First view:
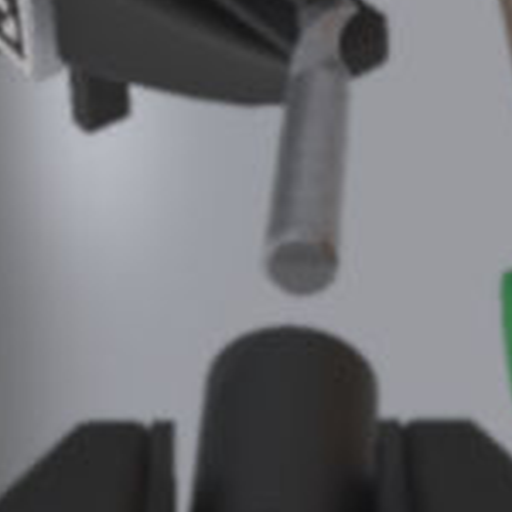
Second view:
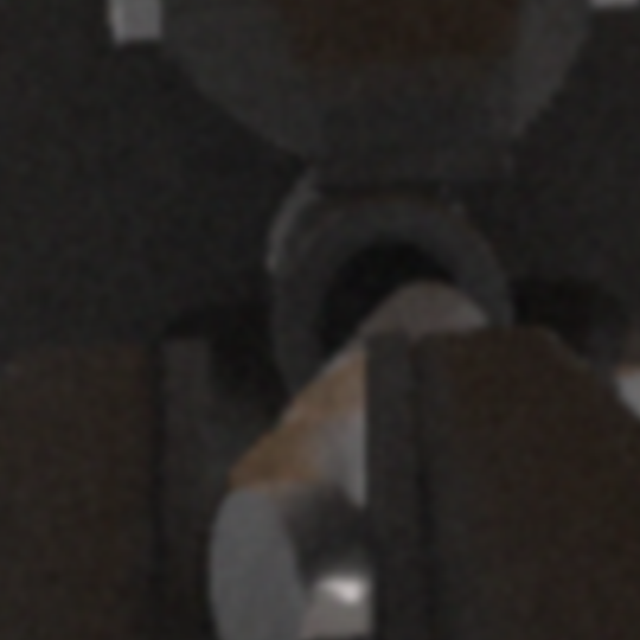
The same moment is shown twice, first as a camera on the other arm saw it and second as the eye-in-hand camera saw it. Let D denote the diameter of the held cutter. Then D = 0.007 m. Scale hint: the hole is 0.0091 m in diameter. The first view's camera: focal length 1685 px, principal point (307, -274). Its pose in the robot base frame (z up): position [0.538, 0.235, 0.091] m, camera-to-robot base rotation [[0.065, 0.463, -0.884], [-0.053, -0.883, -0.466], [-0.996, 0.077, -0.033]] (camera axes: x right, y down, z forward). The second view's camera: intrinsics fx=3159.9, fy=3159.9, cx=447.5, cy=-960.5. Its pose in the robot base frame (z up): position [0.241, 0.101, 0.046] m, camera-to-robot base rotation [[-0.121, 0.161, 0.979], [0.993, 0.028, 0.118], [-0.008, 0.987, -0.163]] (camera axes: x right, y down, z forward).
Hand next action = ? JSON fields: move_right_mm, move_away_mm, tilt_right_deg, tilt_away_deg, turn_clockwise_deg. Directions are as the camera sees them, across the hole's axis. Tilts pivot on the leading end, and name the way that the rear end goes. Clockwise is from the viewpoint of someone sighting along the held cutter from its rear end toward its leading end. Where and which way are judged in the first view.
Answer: {"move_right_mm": 0.1, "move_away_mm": 1.6, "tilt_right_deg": -1, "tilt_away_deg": -8, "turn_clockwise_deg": 0}
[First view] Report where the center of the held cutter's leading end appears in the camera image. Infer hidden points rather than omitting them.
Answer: (299, 267)
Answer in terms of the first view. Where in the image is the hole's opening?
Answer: (292, 388)
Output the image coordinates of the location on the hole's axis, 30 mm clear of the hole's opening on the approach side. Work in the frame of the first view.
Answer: (308, 154)
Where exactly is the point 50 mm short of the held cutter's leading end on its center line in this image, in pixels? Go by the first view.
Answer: (327, 16)
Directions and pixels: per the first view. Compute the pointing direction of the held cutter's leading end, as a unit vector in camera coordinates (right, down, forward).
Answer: [-0.06, 0.28, -0.96]
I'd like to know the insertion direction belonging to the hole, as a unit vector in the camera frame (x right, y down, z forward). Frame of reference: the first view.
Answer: [-0.05, 0.41, -0.91]
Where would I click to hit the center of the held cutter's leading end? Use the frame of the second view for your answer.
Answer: (430, 348)
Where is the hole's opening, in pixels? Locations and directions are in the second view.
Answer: (393, 323)
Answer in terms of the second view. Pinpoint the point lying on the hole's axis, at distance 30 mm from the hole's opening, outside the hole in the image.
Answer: (417, 395)
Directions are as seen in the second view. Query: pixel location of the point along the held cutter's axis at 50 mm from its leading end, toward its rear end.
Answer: (325, 496)
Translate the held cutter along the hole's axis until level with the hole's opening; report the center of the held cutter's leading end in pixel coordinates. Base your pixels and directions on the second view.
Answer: (419, 321)
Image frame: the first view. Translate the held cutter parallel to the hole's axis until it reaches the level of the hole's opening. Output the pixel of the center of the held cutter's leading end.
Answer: (292, 373)
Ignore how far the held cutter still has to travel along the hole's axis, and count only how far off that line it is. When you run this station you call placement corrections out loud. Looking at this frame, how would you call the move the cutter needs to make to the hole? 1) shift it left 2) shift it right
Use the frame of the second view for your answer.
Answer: 1
